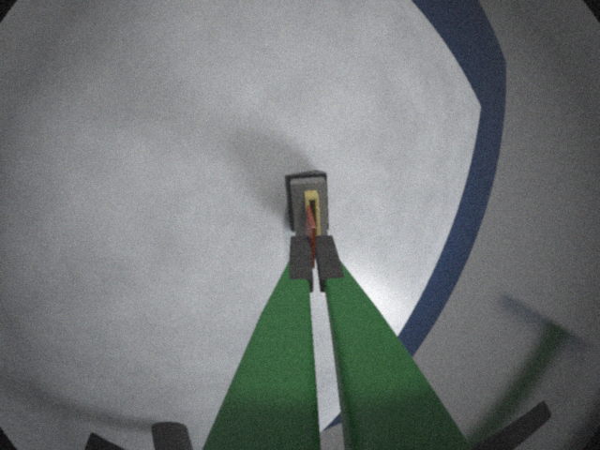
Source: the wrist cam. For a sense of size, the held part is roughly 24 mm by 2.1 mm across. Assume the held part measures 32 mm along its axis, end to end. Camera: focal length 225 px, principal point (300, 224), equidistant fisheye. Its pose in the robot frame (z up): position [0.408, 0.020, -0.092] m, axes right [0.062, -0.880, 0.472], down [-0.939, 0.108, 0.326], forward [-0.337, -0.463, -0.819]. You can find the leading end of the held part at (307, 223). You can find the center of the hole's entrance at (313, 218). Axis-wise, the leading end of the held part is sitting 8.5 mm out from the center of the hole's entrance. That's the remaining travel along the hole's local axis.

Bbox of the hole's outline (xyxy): [308, 199, 317, 236]
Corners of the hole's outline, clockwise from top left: (308, 200), (315, 199), (317, 235), (311, 236)
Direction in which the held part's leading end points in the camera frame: [-0.06, -0.41, 0.91]
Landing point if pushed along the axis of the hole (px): (306, 218)
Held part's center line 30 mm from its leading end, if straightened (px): (309, 247)
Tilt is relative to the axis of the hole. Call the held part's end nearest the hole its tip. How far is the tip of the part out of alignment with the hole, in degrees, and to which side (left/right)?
3 degrees, left
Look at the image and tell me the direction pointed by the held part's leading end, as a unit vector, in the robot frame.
[0.07, -0.41, -0.91]
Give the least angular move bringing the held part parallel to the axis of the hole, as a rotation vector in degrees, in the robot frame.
[-3, 0, 0]
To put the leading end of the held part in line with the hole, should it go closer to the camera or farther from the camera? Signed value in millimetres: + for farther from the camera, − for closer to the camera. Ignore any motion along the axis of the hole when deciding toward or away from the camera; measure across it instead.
0.9
